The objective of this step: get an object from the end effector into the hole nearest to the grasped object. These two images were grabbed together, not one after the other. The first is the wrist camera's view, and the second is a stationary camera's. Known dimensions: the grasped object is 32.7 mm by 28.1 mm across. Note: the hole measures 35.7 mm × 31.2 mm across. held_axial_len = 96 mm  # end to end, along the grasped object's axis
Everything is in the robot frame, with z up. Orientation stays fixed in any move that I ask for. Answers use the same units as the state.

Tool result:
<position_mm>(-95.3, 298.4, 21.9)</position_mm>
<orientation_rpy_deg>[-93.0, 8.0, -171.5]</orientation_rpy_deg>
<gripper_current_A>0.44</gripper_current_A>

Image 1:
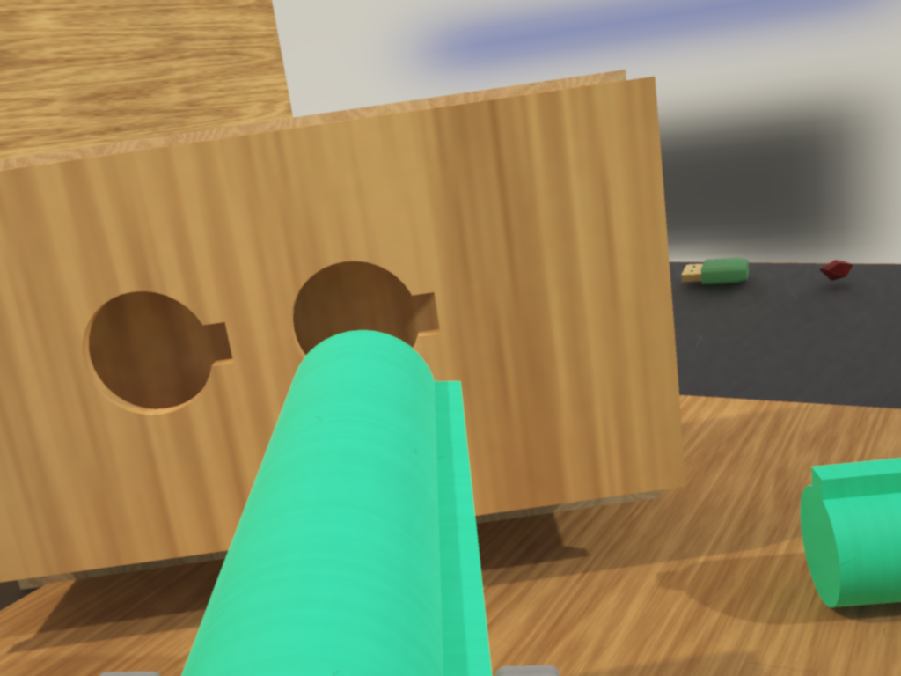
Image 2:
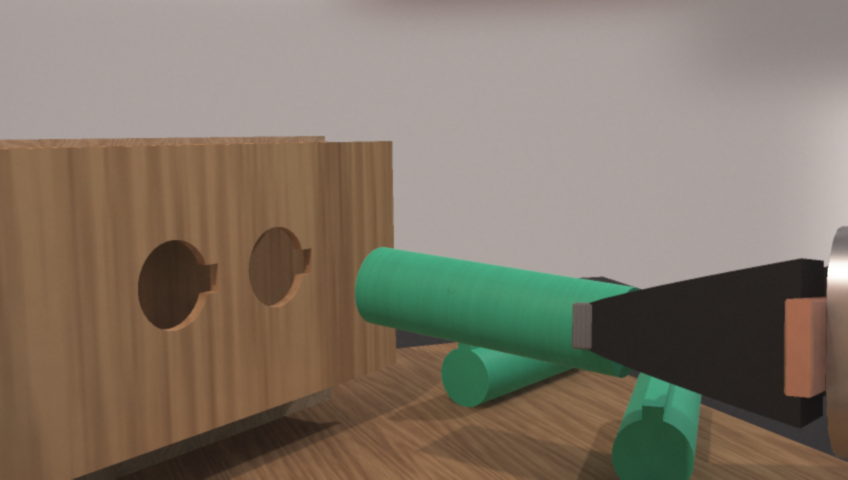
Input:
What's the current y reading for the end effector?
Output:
298.4 mm
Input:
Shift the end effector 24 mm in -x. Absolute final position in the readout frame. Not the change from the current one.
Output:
(-119.3, 298.4, 21.9)
